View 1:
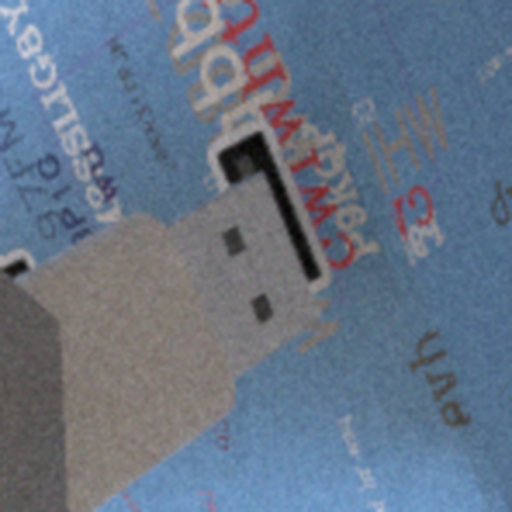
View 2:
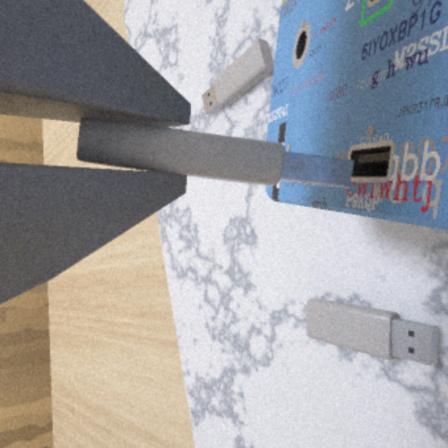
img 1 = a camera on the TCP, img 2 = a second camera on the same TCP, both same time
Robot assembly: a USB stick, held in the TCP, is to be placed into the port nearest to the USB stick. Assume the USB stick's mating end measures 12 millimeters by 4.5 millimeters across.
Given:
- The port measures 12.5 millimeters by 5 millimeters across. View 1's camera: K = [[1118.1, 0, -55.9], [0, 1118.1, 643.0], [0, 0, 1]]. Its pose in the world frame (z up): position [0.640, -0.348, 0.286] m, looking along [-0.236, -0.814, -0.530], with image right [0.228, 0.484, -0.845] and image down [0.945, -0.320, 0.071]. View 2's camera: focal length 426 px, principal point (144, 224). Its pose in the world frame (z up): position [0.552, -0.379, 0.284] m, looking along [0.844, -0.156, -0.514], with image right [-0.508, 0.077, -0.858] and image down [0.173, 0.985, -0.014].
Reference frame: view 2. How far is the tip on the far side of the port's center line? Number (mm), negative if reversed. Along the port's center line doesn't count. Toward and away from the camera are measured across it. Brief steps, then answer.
View 2: tip at (335, 174), port at (368, 162)
View 1: tip at (272, 253), port at (269, 215)
Let g be the gap along the axis, d the offset away from view 2's camera, and s the offset downward in view 2
s ≈ 2.5 mm
In view 2 it looks 4.8 mm out along the axis: 0.88 g + 0.48 d - 0.01 s = 4.8
In view 1 it looks 2.6 mm across the axis (down is positive): 0.98 d + 0.2 s = 2.6
Solving: g = 4.3 mm, d = 2.1 mm
Final answer: 2.1
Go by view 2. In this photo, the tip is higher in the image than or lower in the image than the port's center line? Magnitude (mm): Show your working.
Tip at (335, 174), port at (368, 162)
Gap along the axis ≈ 4.3 mm
Pushed straight in, it lands at (359, 176)
Its miss has a component of 14.4 px down in the image
Scale that way ≈ 5.85 px/mm
Offset = 14.4 / 5.85 = 2.5 mm
Final answer: Lower, 2.5 mm
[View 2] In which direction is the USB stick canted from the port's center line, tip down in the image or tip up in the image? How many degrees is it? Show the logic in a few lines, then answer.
Tip at (335, 174)
30 mm back along its center line: (167, 152)
If it were straight, that would be at (166, 160)
The difference has a component of 8.4 px up in the image
At about 5.83 px/mm, that's 8.4 / 5.83 = 1.4 mm
Its tail end leans asin(1.4 / 30) = 3° that way, so its tip points down in the image
Final answer: Down, 3°
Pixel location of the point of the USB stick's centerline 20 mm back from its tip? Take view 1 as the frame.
(98, 366)
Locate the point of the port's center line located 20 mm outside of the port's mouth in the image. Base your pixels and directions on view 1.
(111, 319)
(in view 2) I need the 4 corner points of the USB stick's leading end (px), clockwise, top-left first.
(322, 162), (355, 160), (350, 187), (318, 186)
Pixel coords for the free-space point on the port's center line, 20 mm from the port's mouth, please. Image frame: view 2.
(252, 153)
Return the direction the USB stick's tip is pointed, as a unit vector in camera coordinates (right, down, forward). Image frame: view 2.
[0.99, 0.12, 0.05]
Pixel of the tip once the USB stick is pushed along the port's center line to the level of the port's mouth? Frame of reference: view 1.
(303, 232)
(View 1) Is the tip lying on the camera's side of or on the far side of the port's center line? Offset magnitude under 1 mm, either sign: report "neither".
Camera's side
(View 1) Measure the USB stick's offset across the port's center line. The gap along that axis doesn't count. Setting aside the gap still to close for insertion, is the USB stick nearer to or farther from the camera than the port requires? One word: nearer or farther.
nearer
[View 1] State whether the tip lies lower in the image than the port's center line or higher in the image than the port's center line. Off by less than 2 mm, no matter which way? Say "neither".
Lower
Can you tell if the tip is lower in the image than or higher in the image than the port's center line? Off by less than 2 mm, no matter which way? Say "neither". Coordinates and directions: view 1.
Lower
